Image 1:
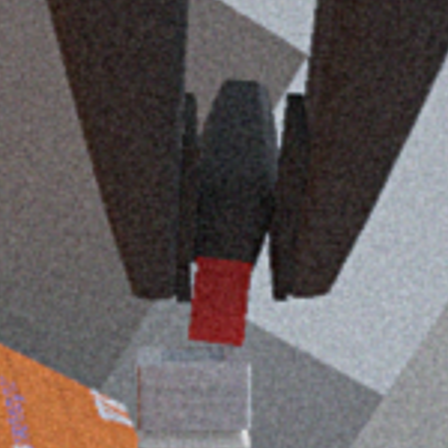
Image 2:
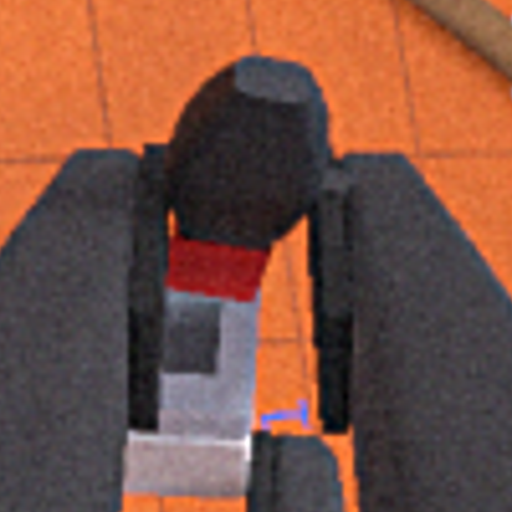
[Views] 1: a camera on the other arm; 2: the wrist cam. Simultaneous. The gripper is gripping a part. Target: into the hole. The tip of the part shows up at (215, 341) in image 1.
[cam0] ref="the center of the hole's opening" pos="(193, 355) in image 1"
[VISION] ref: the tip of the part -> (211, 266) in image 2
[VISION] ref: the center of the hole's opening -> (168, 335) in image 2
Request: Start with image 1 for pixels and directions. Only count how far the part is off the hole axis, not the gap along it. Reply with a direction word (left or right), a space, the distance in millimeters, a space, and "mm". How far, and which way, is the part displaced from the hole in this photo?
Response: right 2 mm
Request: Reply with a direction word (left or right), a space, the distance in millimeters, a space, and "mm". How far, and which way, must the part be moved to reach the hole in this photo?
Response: left 2 mm
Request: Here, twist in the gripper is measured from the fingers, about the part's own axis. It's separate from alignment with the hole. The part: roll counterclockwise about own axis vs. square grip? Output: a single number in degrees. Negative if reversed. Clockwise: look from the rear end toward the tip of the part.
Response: -7
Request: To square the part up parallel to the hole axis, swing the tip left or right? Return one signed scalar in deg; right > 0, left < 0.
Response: 6
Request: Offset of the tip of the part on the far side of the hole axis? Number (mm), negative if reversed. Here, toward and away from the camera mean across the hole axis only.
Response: 4
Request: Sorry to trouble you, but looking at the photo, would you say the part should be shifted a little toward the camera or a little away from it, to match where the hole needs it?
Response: toward
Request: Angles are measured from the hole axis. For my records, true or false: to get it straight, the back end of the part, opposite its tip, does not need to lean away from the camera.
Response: True
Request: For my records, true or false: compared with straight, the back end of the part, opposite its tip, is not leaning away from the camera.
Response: False
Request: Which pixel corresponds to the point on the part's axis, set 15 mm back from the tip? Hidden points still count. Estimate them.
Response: (233, 187)
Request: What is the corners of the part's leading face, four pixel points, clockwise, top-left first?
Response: (189, 335), (243, 342), (242, 347), (187, 340)
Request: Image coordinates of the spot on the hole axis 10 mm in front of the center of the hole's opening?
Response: (192, 250)
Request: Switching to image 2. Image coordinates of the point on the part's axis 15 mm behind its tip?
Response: (245, 163)
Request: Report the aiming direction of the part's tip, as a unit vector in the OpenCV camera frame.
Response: [-0.12, 0.43, 0.89]
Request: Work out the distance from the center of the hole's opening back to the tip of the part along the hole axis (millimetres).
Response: 1
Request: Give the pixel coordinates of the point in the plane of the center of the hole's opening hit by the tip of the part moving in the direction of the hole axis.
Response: (211, 269)
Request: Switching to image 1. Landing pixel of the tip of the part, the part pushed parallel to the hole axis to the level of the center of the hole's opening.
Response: (215, 346)
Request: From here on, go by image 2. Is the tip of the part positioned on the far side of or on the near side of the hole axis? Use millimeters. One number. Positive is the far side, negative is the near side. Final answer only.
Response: 4
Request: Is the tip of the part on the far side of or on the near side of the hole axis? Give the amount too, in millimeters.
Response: 4 mm to the far side
